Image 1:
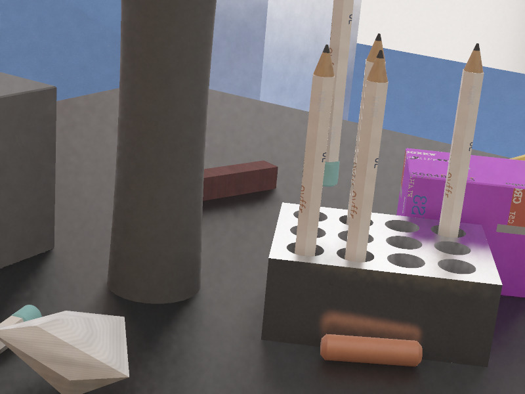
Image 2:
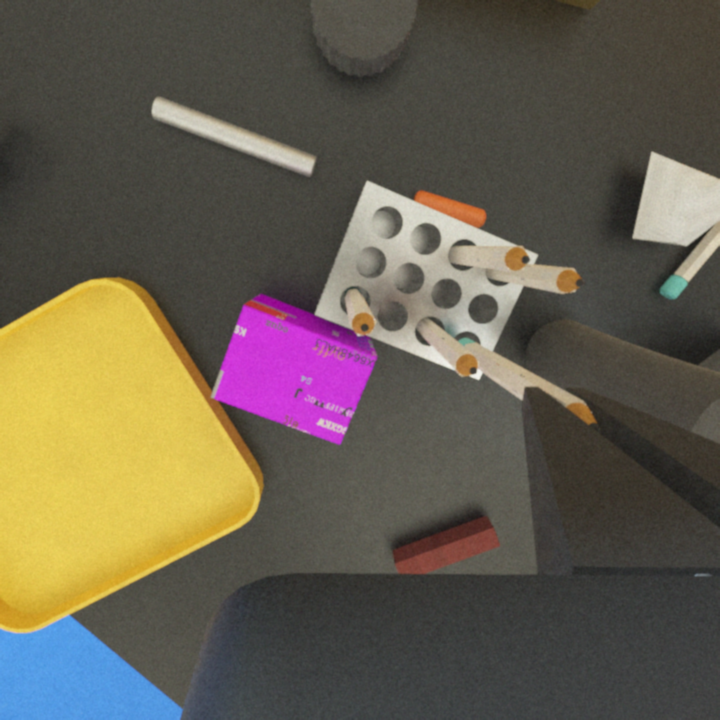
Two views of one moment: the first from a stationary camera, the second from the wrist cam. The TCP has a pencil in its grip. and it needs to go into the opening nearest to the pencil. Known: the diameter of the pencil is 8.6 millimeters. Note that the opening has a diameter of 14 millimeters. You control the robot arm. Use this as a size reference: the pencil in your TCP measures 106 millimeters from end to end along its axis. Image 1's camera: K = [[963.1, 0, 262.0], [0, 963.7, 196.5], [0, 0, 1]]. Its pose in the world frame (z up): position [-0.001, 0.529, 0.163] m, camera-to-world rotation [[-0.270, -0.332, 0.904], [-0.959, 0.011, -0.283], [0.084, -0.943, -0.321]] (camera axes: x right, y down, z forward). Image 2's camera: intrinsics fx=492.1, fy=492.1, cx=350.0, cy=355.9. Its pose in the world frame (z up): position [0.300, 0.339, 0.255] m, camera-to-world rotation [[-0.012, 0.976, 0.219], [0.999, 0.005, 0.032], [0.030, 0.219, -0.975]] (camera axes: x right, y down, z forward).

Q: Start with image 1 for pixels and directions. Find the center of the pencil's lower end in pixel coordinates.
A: (326, 184)
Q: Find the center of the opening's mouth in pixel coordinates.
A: (310, 215)
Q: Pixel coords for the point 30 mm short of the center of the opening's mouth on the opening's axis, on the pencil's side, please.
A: (318, 144)
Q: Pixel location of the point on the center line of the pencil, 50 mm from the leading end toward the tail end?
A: (338, 60)
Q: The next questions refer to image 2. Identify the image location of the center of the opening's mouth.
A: (466, 346)
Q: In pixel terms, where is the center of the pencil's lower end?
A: (464, 347)
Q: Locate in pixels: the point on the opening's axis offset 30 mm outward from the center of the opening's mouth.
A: (485, 360)
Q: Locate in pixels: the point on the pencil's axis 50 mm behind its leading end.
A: (506, 374)
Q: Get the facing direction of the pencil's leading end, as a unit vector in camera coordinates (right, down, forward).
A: [-0.06, -0.20, 0.98]
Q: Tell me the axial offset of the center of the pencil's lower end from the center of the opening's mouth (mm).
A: 14.2 mm
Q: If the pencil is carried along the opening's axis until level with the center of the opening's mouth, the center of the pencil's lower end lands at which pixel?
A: (456, 341)
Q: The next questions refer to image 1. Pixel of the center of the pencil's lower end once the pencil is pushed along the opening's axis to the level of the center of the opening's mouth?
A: (322, 217)
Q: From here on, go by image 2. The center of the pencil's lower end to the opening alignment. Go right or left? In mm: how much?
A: right, 4.6 mm
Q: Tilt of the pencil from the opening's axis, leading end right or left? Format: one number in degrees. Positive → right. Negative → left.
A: -1.6
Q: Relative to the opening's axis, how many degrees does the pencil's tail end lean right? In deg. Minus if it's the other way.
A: 1.6
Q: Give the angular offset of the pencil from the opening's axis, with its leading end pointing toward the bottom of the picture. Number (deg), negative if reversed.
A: 1.4
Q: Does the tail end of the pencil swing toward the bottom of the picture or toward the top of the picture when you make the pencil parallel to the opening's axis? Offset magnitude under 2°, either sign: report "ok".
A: ok
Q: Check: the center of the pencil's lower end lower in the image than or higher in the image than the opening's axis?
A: higher
